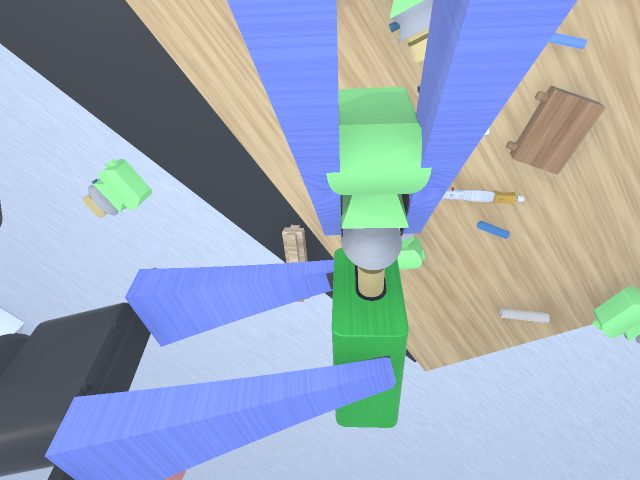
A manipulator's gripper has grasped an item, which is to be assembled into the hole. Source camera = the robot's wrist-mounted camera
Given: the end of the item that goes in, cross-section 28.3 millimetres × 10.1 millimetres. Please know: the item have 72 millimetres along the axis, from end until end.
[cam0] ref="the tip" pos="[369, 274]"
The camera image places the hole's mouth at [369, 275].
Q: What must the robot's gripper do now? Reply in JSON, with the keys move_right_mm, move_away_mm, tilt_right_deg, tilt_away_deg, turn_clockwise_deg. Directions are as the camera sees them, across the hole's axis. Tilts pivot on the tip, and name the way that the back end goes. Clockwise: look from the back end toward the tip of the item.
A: {"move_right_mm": 0.0, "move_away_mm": 0.0, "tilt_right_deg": 0, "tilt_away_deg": 0, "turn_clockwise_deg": 0}

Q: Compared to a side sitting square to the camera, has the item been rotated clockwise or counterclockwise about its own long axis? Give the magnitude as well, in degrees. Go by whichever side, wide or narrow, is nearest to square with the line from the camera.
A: counterclockwise, 4°
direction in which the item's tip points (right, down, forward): [0.05, 0.81, 0.59]
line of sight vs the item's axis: 49°
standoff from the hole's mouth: 0.2 mm
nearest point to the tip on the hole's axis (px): [369, 274]
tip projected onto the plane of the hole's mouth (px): [369, 275]
